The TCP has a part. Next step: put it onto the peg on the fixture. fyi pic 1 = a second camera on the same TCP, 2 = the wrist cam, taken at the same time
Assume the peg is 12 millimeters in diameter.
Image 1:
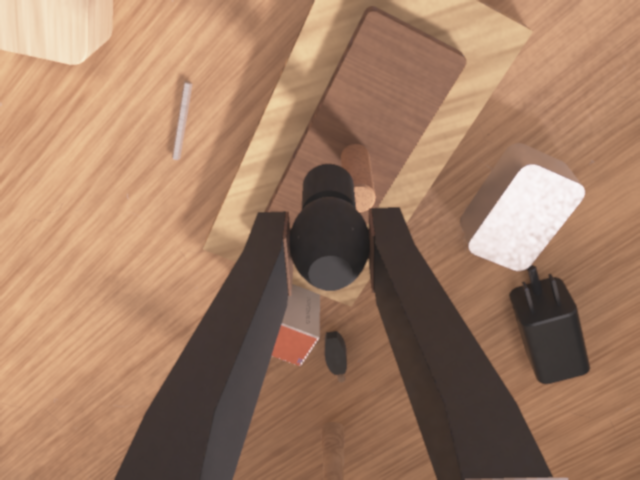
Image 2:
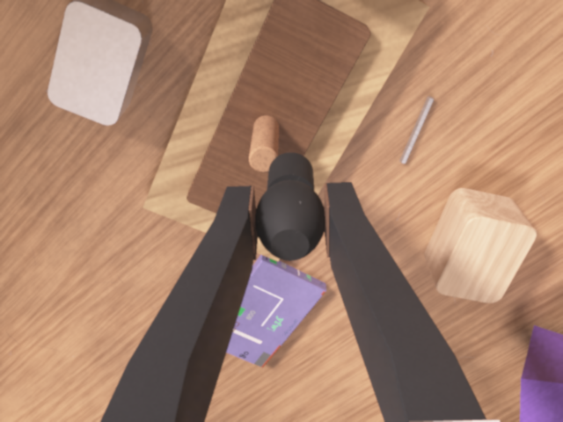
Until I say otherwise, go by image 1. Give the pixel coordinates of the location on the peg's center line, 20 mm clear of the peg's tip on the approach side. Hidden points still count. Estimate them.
x=361, y=227
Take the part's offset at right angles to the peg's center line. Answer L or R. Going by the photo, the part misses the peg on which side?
L
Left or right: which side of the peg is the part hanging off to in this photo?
left
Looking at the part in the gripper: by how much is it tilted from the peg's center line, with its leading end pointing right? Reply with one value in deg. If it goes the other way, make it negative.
-1
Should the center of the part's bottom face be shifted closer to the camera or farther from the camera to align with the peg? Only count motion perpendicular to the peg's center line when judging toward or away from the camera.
Farther
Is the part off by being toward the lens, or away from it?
Toward the lens, 6.1 mm.
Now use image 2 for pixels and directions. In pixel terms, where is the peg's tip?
x=263, y=160
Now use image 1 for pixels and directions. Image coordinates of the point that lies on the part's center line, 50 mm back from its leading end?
x=330, y=266
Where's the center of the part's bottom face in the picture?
x=328, y=186
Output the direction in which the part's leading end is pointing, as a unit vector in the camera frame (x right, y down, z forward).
[0.00, -0.55, 0.84]
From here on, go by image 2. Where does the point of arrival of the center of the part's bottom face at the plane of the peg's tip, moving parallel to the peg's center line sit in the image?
x=290, y=172
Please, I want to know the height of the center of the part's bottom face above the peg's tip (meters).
0.0002 m
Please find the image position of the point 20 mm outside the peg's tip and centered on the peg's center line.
x=261, y=183
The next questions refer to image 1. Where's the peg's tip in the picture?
x=359, y=199
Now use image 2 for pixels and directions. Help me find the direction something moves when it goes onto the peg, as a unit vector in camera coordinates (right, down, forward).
[0.01, -0.51, 0.86]
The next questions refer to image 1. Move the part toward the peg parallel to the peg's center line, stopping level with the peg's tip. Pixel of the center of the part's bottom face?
x=328, y=186
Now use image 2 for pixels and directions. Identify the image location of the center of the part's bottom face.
x=290, y=172
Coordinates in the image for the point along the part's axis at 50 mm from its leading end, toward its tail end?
x=290, y=239
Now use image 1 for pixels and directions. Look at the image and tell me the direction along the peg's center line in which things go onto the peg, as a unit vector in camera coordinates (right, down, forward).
[0.01, -0.55, 0.84]
